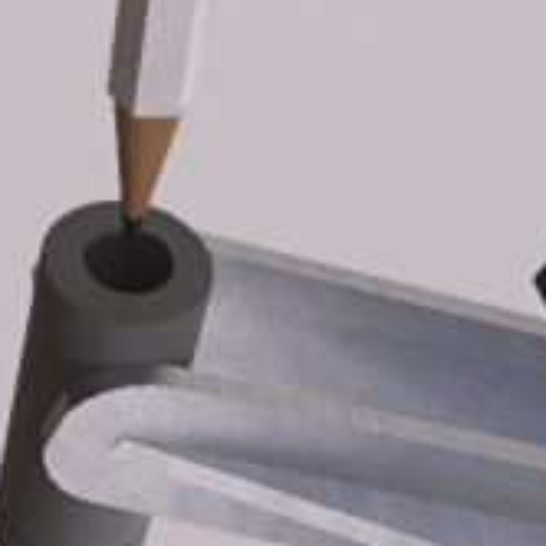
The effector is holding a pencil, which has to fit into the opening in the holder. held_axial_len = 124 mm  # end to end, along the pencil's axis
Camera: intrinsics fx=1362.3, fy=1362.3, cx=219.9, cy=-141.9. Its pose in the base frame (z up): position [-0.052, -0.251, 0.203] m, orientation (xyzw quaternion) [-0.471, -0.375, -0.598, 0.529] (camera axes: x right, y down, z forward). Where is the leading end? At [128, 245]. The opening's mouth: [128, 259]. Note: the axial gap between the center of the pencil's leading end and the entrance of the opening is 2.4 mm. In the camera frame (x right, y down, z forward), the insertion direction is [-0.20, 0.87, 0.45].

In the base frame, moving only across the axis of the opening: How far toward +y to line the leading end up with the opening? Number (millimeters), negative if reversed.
0

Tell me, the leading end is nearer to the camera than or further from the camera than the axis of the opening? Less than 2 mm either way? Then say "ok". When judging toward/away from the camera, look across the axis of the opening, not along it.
ok

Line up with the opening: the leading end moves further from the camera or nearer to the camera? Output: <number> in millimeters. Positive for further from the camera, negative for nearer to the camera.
0

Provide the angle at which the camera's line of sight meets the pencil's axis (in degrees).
47

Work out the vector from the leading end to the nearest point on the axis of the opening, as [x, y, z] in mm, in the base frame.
[0.0, 0.1, 0.4]

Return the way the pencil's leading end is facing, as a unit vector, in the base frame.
[0.94, 0.33, -0.05]

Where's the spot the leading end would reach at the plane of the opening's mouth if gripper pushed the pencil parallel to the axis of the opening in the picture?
[125, 259]

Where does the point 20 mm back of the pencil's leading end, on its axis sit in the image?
[146, 118]

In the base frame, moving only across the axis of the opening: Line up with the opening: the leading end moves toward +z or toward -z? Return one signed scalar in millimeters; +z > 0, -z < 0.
0

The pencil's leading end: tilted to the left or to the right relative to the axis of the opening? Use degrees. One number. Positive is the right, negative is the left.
3

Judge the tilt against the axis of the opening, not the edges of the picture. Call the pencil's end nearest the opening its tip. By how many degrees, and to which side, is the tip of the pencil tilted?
3° to the right

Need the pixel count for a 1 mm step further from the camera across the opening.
5.7

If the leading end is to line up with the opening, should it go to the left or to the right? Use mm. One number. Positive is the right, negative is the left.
0
